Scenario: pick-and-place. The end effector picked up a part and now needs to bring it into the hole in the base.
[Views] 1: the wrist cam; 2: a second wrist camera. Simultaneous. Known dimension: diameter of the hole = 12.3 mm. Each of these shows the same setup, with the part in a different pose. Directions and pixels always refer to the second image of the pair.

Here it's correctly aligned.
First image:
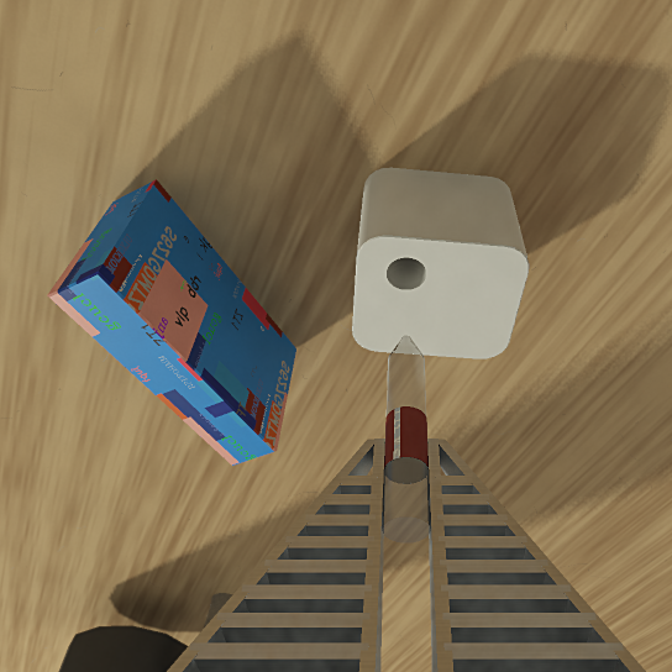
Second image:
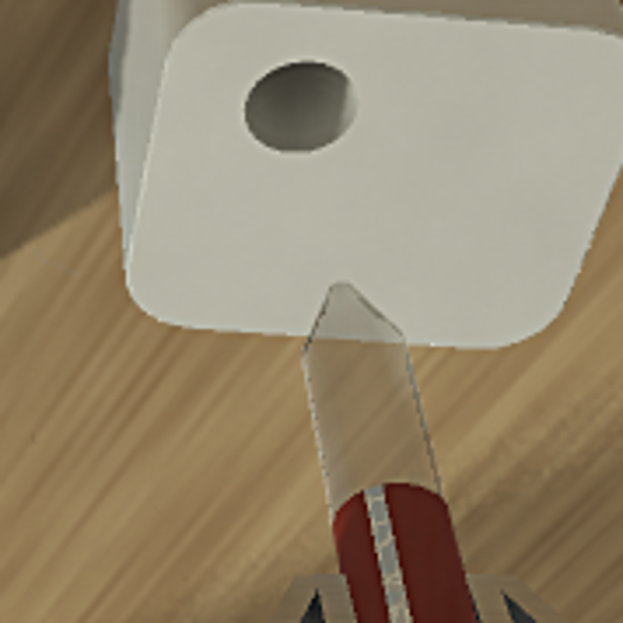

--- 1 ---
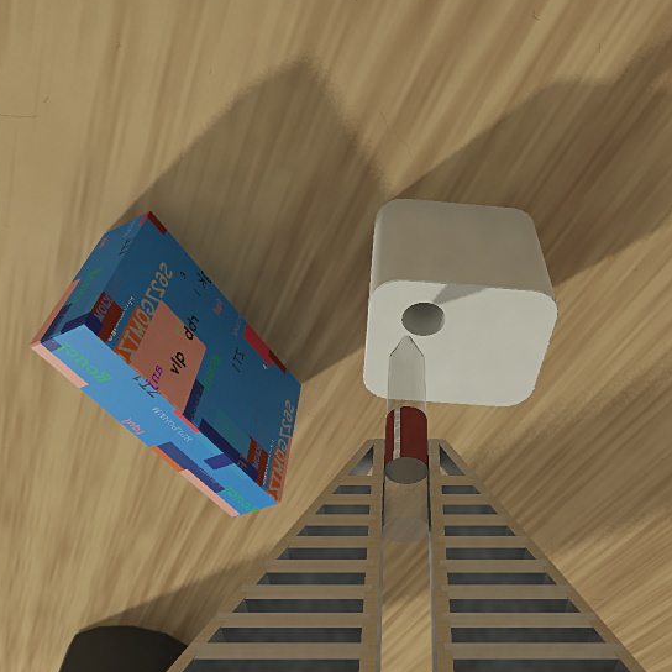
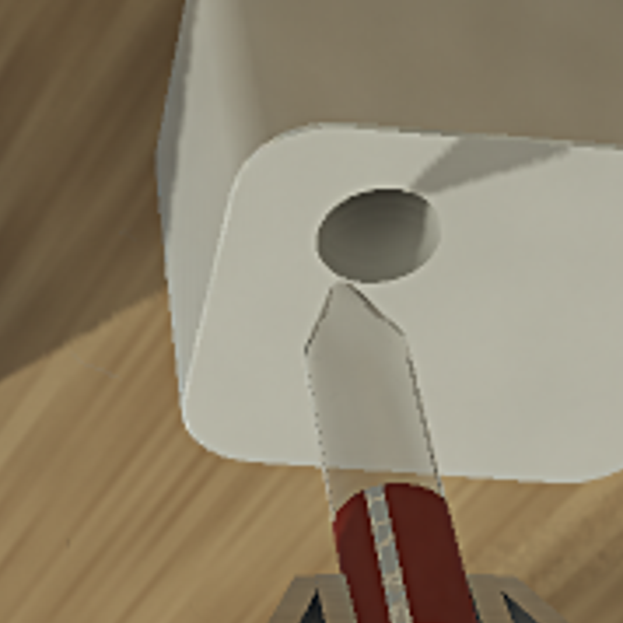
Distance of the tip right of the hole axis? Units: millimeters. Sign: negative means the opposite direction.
-5

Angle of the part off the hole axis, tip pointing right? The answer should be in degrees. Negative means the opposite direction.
0
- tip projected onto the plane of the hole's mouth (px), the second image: (330, 239)
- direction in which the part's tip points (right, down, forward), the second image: [0.00, -0.64, 0.77]

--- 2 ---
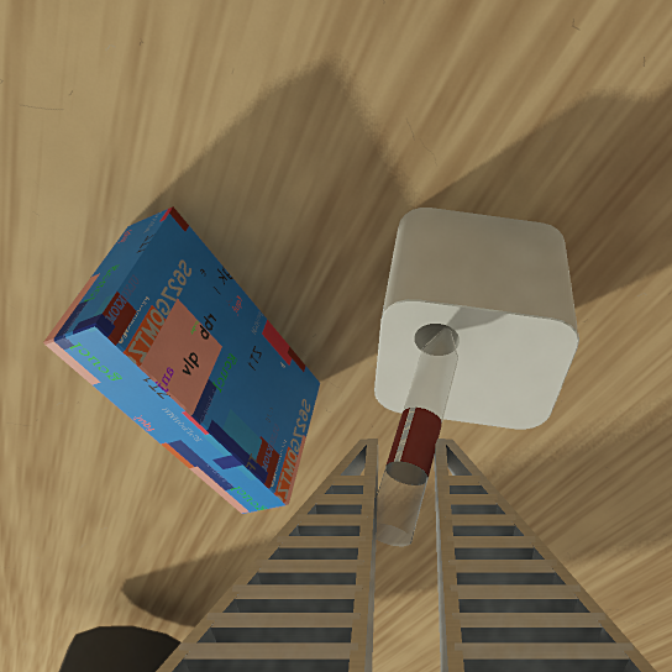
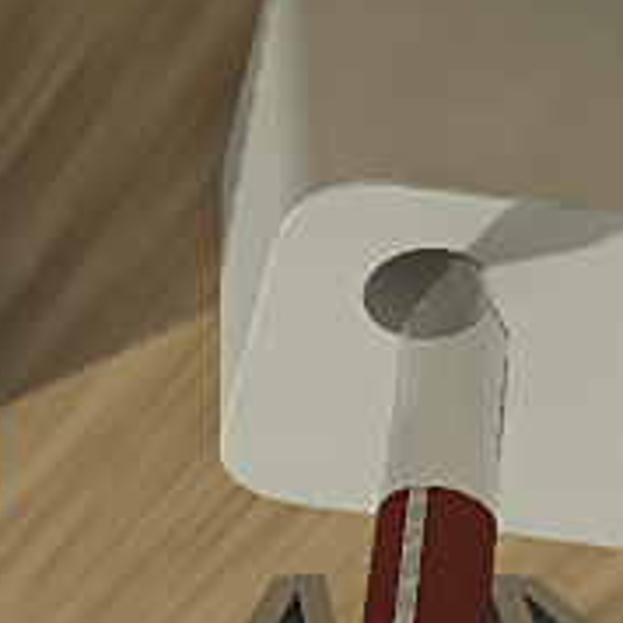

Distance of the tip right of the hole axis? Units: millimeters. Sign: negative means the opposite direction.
3

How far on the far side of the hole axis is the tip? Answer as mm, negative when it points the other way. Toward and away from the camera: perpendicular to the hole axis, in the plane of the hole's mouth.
-3

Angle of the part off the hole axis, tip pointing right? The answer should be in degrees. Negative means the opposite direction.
10
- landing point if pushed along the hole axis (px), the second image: (462, 264)
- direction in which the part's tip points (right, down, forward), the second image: [0.25, -0.71, 0.66]
